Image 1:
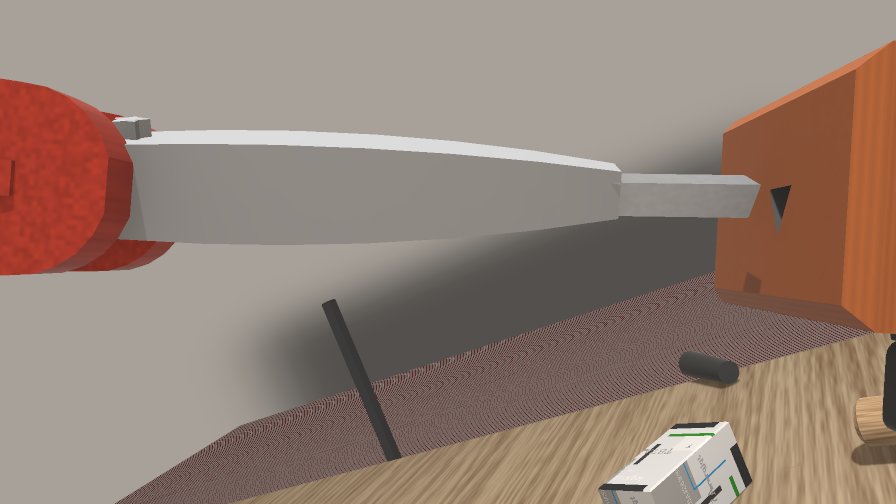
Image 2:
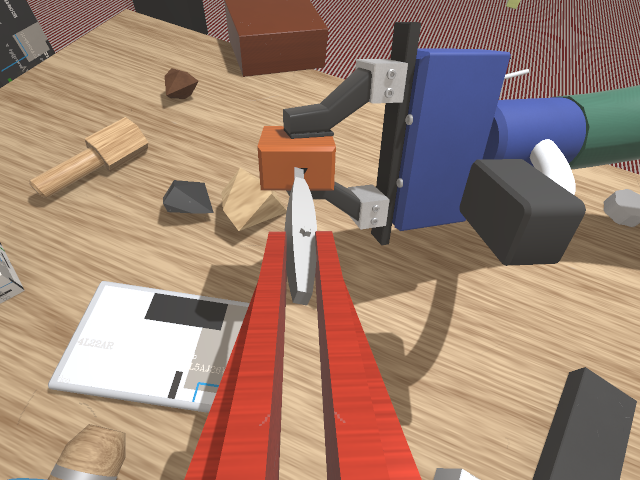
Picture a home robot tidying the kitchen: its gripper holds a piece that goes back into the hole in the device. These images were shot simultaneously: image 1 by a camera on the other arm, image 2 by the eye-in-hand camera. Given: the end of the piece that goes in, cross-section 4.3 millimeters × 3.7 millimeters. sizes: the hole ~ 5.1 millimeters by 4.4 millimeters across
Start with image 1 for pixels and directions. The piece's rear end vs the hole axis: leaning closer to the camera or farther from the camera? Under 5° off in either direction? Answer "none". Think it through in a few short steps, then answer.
Tip at x=751, y=192
50 mm back along its center line: x=226, y=185
If it were straight, that would be at x=229, y=162
The difference has a component of 2.5 px closer to the camera
At about 3.34 px/mm, that's 2.5 / 3.34 = 0.7 mm
Its rear end leans asin(0.7 / 50) = 1° that way, so its tip points farther from the camera
Answer: none
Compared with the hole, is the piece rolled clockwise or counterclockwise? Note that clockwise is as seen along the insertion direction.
clockwise
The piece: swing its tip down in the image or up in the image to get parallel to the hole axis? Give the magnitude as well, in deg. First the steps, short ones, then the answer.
Tip at x=751, y=192
50 mm back along its center line: x=226, y=185
If it were straight, that would be at x=229, y=162
The difference has a component of 22.9 px down in the image
At about 10.4 px/mm, that's 22.9 / 10.4 = 2.2 mm
Its rear end leans asin(2.2 / 50) = 3° that way, so its tip points up in the image
Answer: down, 3°
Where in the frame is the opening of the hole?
x=779, y=203
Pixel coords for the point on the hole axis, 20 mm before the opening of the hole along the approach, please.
x=560, y=190
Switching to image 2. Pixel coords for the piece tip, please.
x=298, y=170
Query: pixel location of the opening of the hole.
x=302, y=171
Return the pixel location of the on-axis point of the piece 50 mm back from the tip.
x=300, y=230
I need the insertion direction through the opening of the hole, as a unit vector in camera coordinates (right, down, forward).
[-0.06, -0.52, 0.85]
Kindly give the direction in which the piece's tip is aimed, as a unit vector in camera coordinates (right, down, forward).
[-0.07, -0.56, 0.82]
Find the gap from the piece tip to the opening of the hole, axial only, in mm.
1.8 mm
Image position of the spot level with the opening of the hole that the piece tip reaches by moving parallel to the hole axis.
x=298, y=169
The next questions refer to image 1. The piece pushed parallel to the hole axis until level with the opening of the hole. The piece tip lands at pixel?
x=771, y=193
